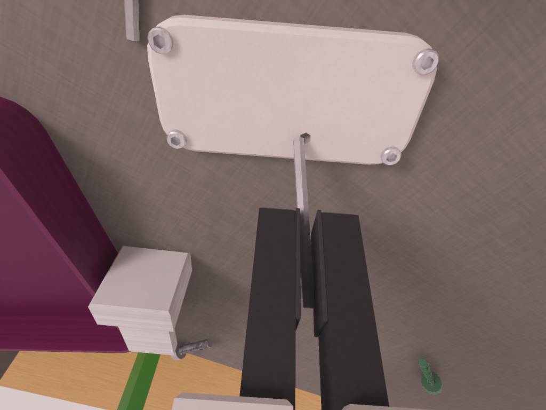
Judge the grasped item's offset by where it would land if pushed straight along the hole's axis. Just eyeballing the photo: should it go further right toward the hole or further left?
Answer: It should go further right.

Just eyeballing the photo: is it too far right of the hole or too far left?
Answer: It's too far left.

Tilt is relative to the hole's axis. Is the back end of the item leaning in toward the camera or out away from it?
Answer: away

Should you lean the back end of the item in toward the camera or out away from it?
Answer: toward

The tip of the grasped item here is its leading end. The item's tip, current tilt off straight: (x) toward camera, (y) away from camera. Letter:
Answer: x
